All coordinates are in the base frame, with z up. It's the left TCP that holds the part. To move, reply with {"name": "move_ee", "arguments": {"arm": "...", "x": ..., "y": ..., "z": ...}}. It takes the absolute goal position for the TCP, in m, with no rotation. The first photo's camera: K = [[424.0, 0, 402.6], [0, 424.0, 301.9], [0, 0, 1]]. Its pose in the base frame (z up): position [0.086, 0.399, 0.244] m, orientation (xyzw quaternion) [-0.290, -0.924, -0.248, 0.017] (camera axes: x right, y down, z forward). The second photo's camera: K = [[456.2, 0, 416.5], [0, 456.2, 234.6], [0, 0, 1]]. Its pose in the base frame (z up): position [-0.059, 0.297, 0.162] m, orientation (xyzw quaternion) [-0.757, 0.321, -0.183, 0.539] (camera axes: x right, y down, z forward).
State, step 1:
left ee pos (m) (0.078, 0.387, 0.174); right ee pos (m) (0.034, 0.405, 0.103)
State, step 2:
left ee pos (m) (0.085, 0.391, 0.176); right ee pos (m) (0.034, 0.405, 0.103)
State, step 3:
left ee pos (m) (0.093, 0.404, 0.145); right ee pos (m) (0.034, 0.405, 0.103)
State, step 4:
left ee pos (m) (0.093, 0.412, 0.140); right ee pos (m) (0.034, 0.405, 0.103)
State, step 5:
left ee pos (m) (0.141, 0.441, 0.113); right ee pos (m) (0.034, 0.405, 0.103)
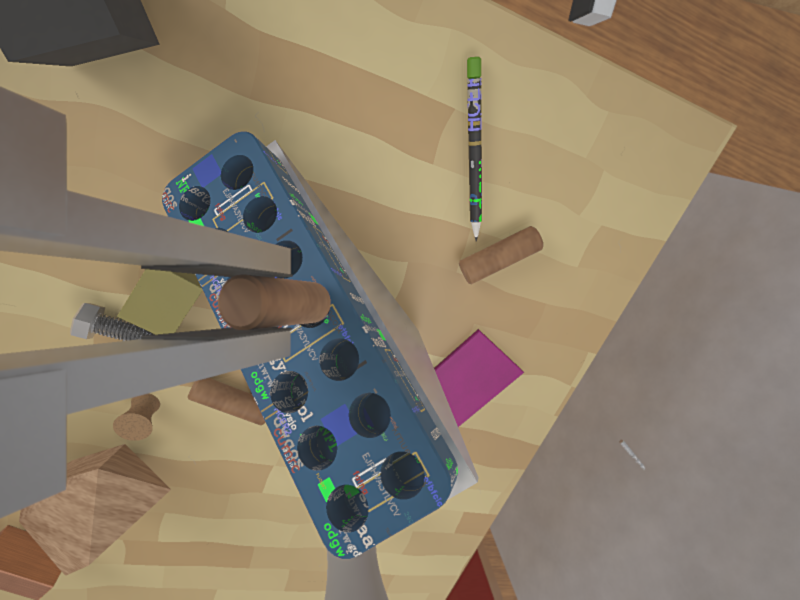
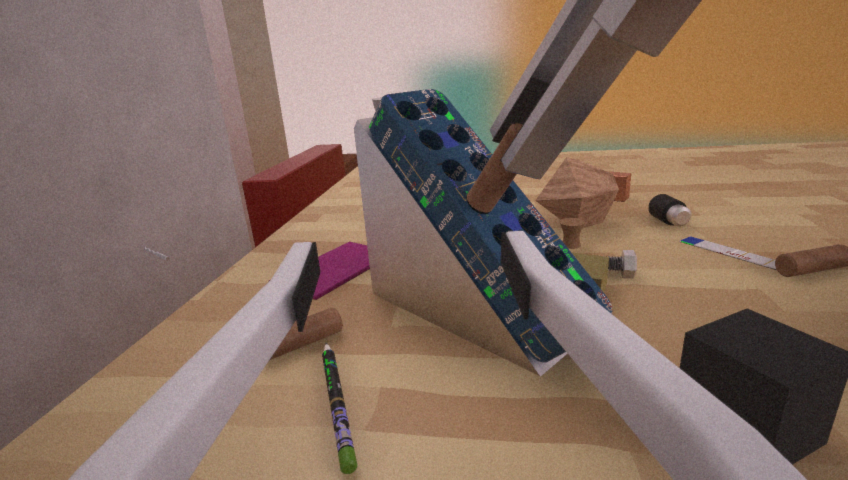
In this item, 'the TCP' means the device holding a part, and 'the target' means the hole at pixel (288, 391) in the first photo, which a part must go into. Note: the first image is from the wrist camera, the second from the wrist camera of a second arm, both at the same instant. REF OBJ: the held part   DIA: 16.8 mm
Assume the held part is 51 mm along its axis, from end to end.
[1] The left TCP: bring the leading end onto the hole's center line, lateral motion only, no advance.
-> {"name": "move_ee", "arguments": {"arm": "left", "x": 0.168, "y": 0.460, "z": 0.131}}
